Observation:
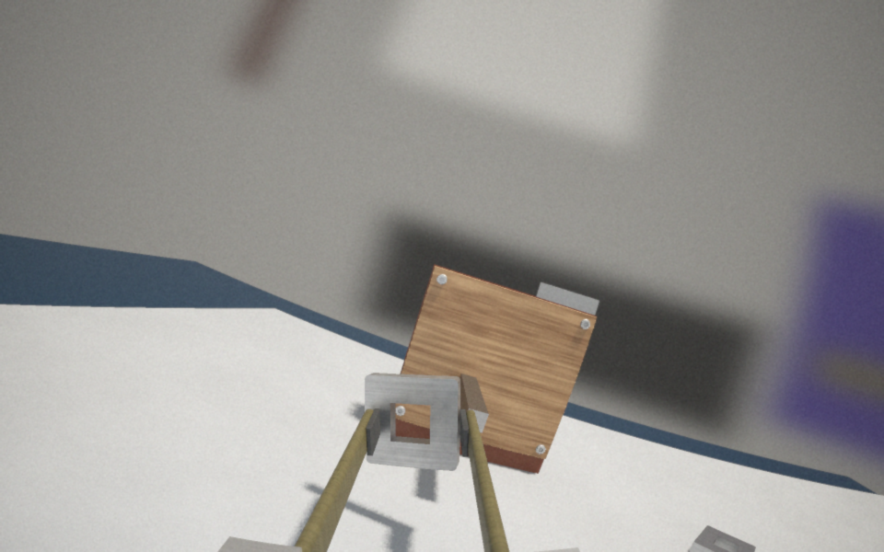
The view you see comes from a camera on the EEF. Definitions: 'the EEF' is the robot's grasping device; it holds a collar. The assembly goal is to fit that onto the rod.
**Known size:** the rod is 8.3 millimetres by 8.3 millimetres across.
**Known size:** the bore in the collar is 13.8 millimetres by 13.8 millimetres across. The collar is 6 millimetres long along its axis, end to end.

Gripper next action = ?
Swing the collar's back end 10.7° right and 4.5° away from the camera, pivoting on its leading end. Turn it 17.5° clockwise, as seen from its back end. Move the collar 22.4 mm right and 8.4 mm away from the camera. Then slide it straight on.
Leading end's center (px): (414, 419)
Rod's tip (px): (475, 420)
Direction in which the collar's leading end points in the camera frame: [0.19, 0.07, 0.98]
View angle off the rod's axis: 19.7°
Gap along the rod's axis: 19.0 mm
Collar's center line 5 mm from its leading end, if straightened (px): (413, 423)
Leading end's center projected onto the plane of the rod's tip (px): (417, 403)
